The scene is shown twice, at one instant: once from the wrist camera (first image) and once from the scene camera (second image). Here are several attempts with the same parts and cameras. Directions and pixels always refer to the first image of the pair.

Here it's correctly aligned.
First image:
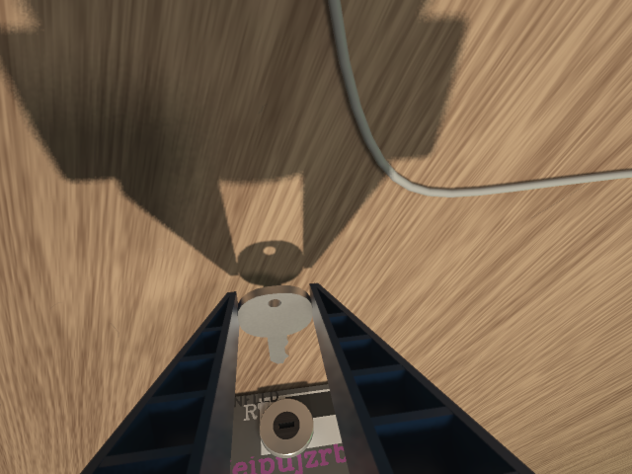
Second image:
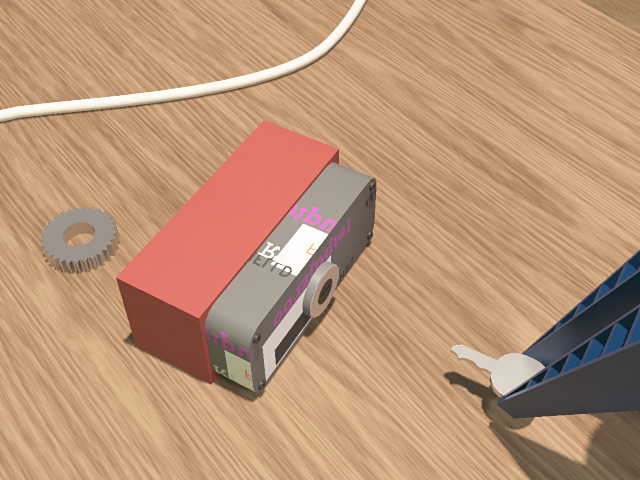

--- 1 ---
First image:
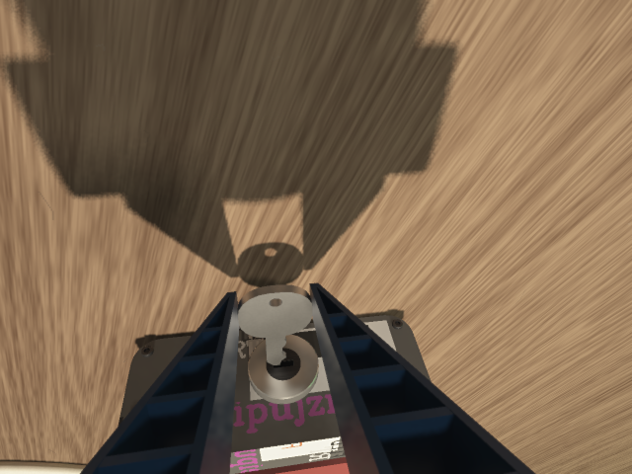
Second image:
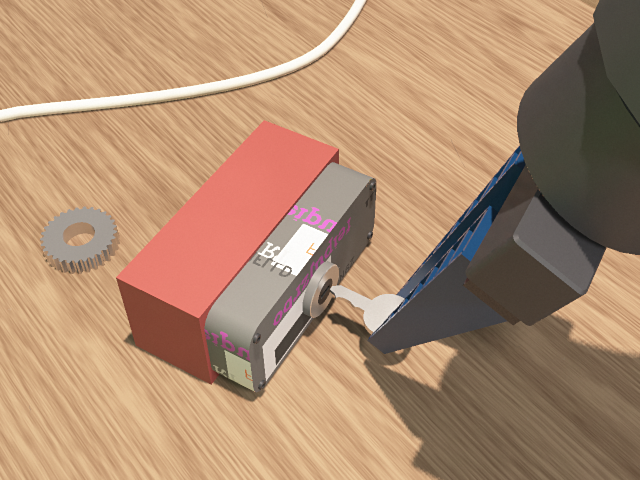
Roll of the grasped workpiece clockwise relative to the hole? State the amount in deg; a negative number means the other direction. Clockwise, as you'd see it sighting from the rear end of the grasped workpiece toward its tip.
-1
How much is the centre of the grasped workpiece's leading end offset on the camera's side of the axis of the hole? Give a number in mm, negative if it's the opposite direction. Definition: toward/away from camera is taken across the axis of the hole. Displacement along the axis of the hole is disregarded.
0
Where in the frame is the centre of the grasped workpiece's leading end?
x=276, y=362
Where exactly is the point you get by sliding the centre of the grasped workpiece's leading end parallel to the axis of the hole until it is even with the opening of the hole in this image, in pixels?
x=276, y=364
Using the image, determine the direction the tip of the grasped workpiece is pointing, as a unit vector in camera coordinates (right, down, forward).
[-0.06, 0.73, 0.68]
